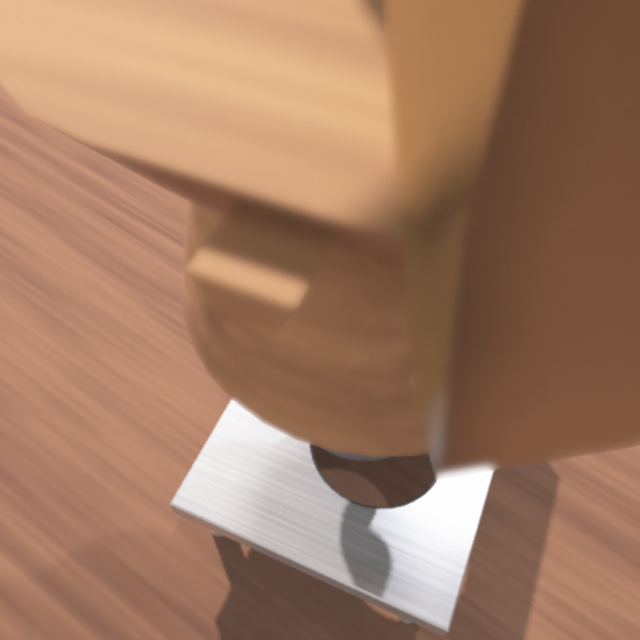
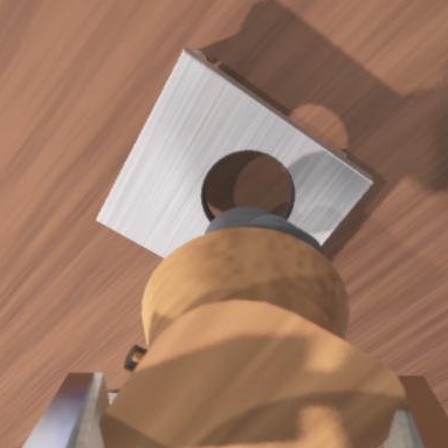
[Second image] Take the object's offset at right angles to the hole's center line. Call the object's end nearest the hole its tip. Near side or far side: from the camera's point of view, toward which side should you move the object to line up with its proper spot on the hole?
Near side
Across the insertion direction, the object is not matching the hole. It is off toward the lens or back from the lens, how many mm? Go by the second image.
Back from the lens, 5 mm.
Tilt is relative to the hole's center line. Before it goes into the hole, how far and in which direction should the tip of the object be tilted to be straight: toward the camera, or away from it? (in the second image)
3° away from the camera
